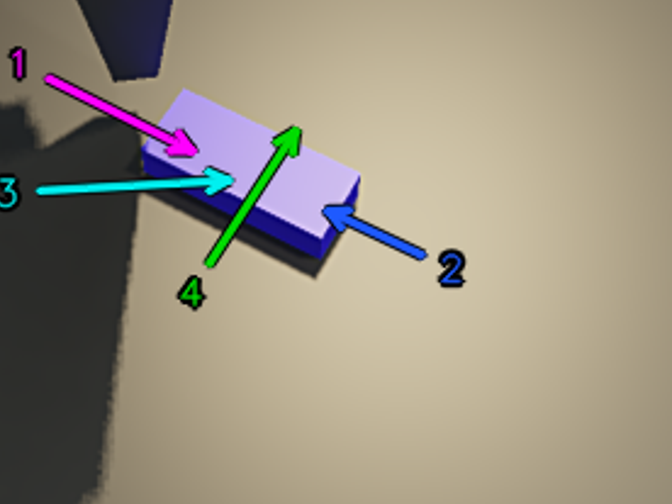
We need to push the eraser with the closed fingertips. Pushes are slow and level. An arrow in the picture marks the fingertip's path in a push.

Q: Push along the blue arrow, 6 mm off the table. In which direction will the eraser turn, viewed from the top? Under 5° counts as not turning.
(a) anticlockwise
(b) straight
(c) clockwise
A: b
